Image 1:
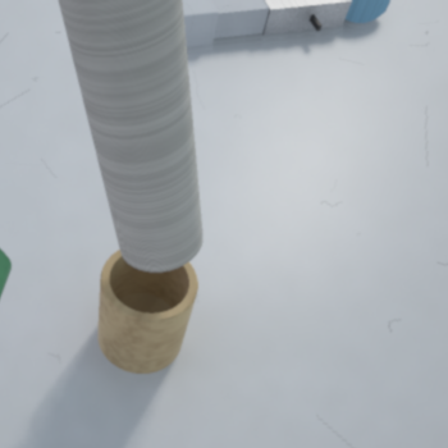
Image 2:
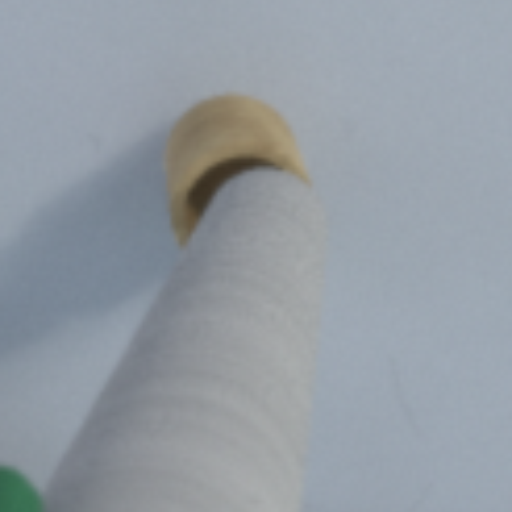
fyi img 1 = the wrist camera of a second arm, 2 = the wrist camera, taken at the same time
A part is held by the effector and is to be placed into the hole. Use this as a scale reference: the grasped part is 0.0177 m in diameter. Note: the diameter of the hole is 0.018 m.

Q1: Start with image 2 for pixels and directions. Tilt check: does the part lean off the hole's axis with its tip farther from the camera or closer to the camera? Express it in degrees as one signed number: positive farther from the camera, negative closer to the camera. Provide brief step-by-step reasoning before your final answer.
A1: If it were straight, the part would be seen about 23° from end-on
It's seen about 11° from end-on
Its tail end leans 23 - 11 = 12° closer to the camera, so its tip points farther from the camera
So: 12

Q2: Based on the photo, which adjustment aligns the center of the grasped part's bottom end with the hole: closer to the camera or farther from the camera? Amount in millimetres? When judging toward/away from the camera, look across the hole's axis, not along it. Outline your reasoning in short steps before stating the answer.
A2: Image 2: tip at [266, 229], hole at [243, 212]
Image 1: tip at [160, 240], hole at [149, 279]
Let g be the gap along the axis, d the offset away from image 2's camera, and s the offset to the right in image 2
s ≈ 2.7 mm
In image 2 it looks 3.0 mm out along the axis: 0.37 g + 0.93 d - 0.02 s = 3.0
In image 1 it looks 8.4 mm out along the axis: 0.59 g - 0.53 d + 0.6 s = 8.4
Solving: g = 10.6 mm, d = -0.9 mm
So: 0.9 mm farther

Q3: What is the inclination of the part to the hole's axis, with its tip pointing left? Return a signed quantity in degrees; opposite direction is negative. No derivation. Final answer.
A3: -6

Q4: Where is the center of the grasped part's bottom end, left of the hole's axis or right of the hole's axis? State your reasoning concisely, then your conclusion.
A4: Tip at [266, 229], hole at [243, 212]
Gap along the axis ≈ 10.7 mm
Pushed straight in, it lands at [259, 203]
Its miss has a component of 17.8 px right
Scale that way ≈ 6.68 px/mm
Offset = 17.8 / 6.68 = 2.7 mm
So: right
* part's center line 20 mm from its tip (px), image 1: [148, 164]
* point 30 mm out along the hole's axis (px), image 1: [165, 182]
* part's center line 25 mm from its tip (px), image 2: [254, 267]
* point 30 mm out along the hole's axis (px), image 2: [262, 297]
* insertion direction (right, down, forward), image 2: [0.04, -0.48, 0.87]
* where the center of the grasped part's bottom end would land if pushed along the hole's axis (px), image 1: [155, 271]

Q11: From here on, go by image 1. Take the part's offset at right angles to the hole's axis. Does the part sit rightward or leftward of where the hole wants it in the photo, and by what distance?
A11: Rightward, 1.0 mm

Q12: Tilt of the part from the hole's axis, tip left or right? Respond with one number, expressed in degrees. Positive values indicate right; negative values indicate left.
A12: 14

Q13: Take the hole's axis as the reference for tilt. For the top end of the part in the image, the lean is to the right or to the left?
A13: left
